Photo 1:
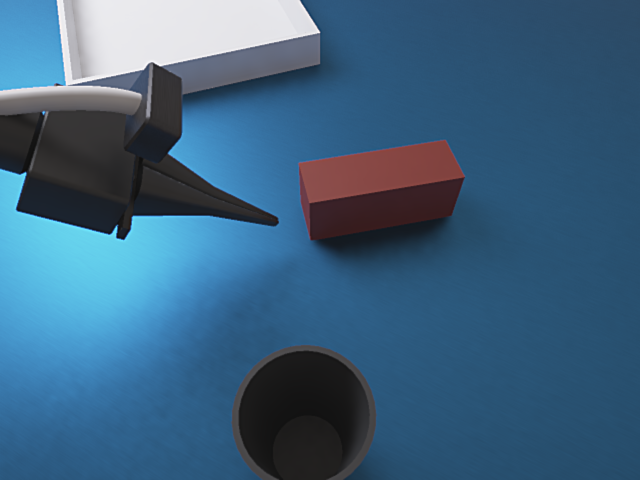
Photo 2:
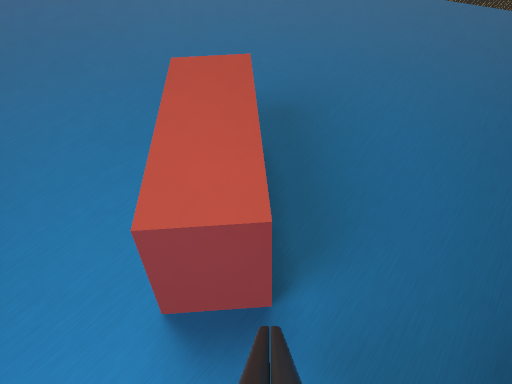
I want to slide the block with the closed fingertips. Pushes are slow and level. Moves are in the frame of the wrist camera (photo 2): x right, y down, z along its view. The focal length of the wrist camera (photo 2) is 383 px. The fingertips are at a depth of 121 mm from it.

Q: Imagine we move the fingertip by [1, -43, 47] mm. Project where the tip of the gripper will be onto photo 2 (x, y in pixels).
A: [267, 195]

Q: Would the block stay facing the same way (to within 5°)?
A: No.
